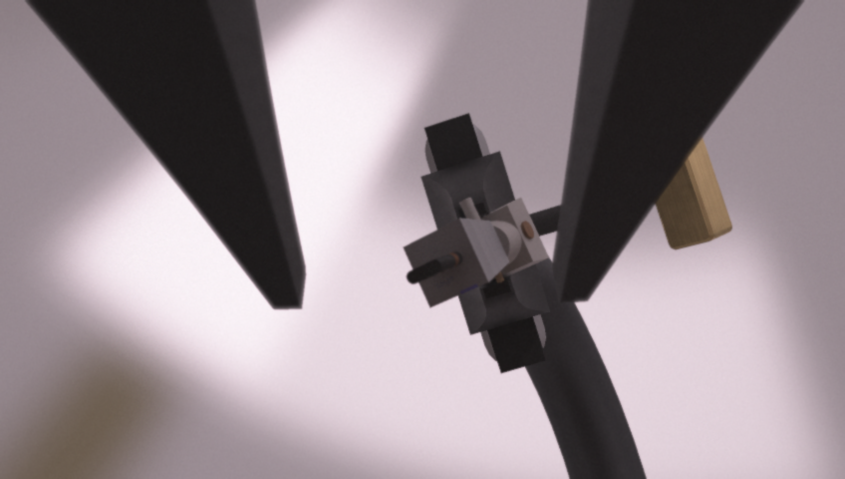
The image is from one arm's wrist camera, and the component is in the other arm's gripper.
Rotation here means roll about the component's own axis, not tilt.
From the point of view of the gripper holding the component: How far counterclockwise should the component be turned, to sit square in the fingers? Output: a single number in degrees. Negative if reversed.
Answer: +8
